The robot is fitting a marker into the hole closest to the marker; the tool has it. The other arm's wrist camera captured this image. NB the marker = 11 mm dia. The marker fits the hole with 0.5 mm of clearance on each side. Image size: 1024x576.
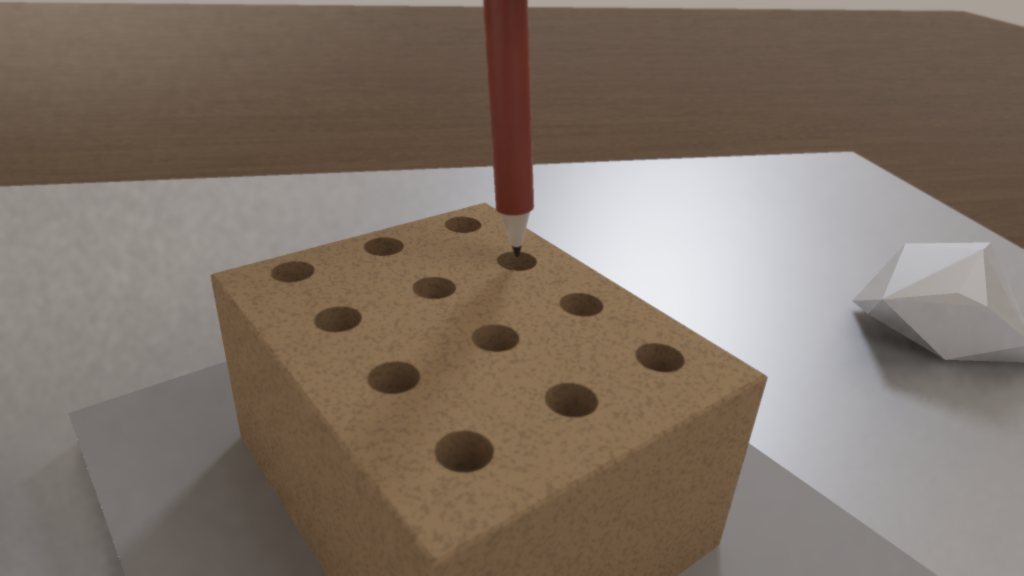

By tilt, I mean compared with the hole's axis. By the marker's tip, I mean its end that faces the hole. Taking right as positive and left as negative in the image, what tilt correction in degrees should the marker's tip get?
-5°
